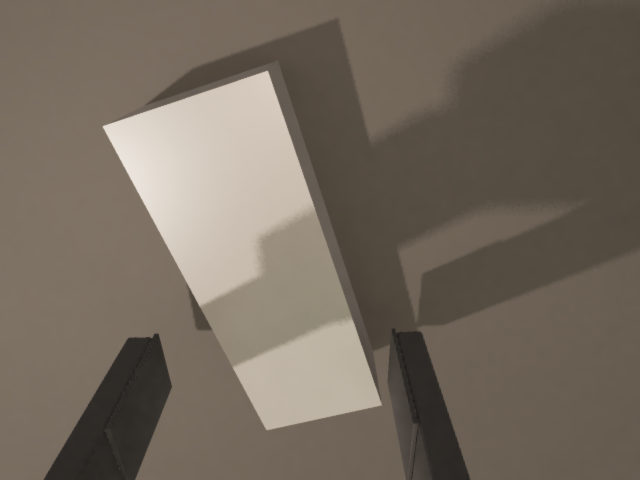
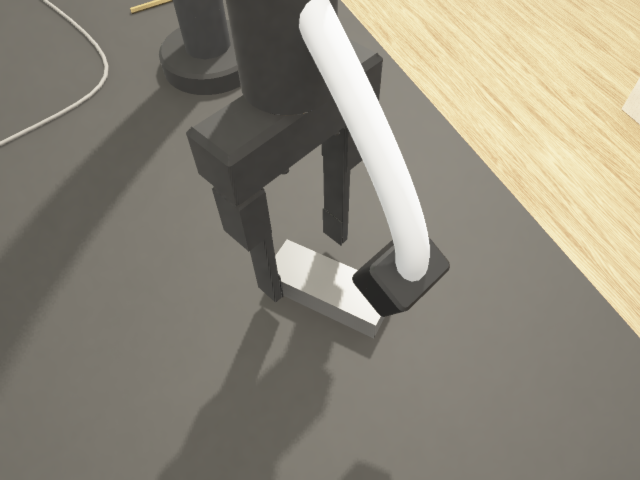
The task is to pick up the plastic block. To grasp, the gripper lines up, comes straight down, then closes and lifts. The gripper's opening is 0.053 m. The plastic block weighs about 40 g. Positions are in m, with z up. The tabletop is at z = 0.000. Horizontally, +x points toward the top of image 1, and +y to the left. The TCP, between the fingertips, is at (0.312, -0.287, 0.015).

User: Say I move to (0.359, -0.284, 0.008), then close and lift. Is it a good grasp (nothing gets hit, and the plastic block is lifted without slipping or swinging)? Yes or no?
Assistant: Yes

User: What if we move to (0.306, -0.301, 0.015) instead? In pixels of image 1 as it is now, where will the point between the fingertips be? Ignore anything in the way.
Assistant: (333, 376)

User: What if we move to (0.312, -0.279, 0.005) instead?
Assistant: (247, 332)

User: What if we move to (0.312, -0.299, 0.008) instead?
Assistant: (327, 340)

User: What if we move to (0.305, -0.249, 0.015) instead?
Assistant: (122, 378)
